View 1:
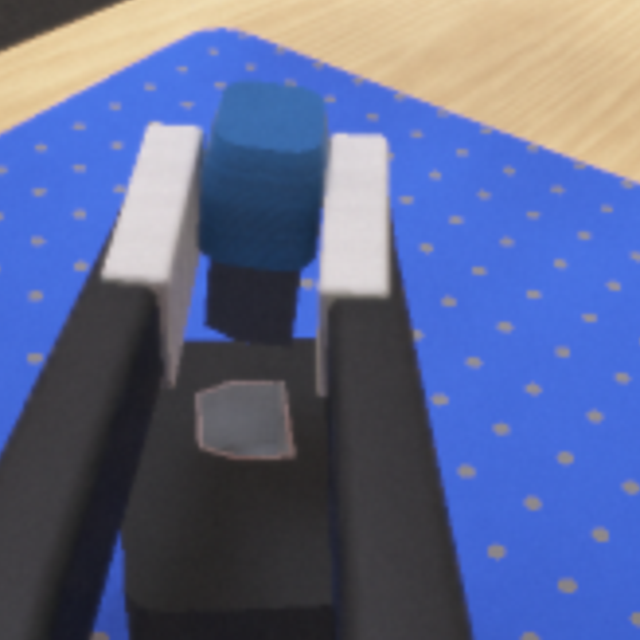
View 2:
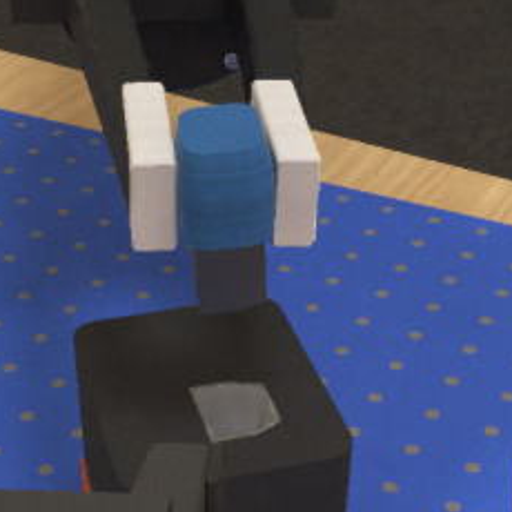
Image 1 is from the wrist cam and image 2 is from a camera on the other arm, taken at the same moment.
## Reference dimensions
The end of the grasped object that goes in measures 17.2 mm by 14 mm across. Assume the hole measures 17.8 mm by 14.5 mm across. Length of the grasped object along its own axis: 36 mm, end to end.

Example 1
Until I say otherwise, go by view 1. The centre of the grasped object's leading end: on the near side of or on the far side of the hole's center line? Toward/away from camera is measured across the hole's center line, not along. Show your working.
View 1: tip at [251, 308], hole at [243, 419]
View 2: tip at [229, 287], hole at [236, 408]
Let g be the gap along the axis, d the offset away from view 1's camera, and s the offset to the right in view 1
s ≈ 1.0 mm
In view 1 it looks 17.6 mm out along the axis: 0.71 g + 0.71 d = 17.6
In view 2 it looks 24.8 mm out along the axis: 0.78 g - 0.61 d - 0.12 s = 24.8
Solving: g = 28.8 mm, d = -4.0 mm
Answer: Near side

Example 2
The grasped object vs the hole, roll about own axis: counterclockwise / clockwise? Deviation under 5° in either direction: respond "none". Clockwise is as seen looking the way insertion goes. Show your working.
Across its tip, its midline runs from [208, 303] to [295, 313]
Matched to the hole, that would run from [207, 307] to [295, 309]
So it's rolled about 9° clockwise
Answer: Clockwise

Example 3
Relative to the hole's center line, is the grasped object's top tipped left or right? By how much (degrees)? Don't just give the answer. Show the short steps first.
Tip at [251, 308]
30 mm back along its center line: [267, 149]
If it were straight, that would be at [256, 149]
The difference has a component of 11.0 px right
At about 6.85 px/mm, that's 11.0 / 6.85 = 1.6 mm
Its top leans asin(1.6 / 30) = 3° that way, so its tip points left
Answer: Right, 3°
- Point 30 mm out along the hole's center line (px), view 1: [246, 287]
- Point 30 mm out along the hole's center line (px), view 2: [237, 293]
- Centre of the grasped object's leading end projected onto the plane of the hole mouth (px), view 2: [228, 398]
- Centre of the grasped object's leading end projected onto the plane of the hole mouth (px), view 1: [248, 435]
